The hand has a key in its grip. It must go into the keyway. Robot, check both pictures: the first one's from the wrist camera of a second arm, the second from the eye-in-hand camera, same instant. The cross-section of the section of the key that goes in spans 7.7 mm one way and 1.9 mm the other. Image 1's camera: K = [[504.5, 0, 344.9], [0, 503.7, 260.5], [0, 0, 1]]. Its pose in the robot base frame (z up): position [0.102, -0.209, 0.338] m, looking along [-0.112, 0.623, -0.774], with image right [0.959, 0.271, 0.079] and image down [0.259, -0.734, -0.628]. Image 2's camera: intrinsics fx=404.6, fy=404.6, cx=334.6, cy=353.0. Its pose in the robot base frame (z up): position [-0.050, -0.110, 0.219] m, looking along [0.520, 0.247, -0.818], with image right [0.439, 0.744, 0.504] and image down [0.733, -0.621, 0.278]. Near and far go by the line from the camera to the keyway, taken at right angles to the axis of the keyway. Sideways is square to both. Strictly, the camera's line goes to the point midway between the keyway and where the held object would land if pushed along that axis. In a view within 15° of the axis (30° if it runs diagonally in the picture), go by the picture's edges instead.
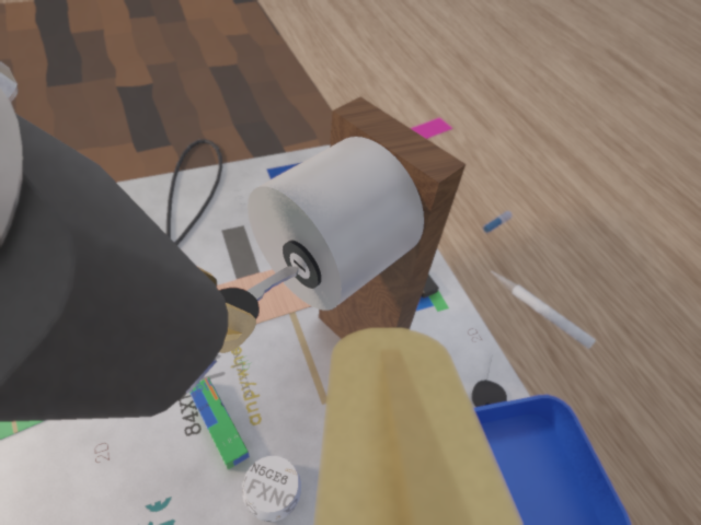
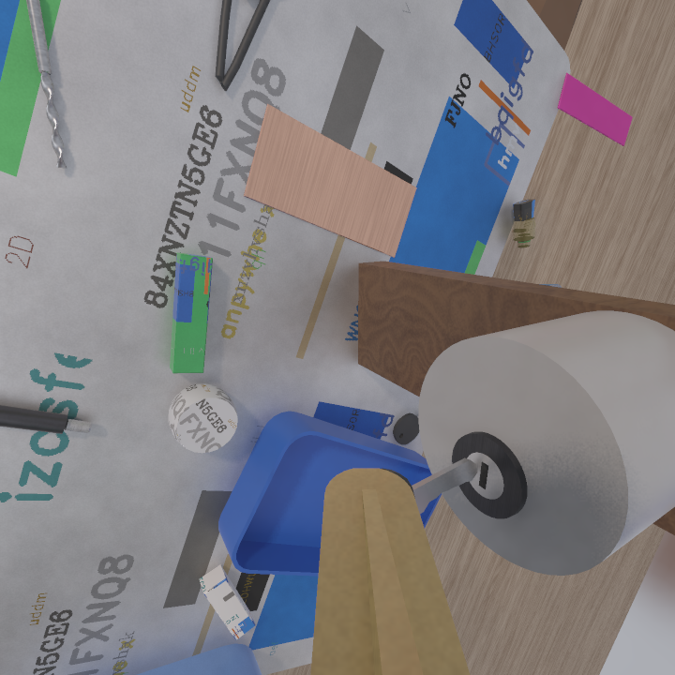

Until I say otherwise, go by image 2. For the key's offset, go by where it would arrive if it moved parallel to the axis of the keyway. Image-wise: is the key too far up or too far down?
Too far up
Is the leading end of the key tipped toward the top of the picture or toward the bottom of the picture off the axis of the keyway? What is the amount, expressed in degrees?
up, 4°
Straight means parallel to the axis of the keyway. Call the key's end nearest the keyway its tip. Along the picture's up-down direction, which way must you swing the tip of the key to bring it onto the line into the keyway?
Downward
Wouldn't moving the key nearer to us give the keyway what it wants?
Yes
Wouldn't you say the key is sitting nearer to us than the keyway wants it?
No
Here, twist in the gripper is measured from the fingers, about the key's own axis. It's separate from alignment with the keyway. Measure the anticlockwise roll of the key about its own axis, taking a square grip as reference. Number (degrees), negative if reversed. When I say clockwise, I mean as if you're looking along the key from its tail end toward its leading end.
+13
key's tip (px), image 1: [296, 269]
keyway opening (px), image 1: [299, 265]
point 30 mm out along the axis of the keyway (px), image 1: [247, 301]
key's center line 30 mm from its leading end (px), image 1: [244, 300]
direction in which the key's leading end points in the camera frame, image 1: [0.70, -0.45, 0.55]
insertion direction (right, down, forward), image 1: [0.71, -0.51, 0.48]
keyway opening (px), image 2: [483, 475]
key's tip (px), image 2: [474, 467]
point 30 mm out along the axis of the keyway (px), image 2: [402, 513]
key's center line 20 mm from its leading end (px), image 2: [427, 493]
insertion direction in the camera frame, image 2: [0.86, -0.18, 0.47]
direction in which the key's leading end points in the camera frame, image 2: [0.82, -0.20, 0.54]
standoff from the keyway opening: 0.6 mm
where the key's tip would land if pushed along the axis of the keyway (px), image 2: [476, 467]
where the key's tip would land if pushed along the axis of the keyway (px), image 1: [297, 268]
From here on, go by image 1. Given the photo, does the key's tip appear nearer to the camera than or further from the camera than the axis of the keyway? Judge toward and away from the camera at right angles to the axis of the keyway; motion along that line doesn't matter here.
further
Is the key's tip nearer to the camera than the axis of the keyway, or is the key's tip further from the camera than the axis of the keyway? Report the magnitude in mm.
further, 3.1 mm
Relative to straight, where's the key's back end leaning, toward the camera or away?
It's leaning toward the camera.
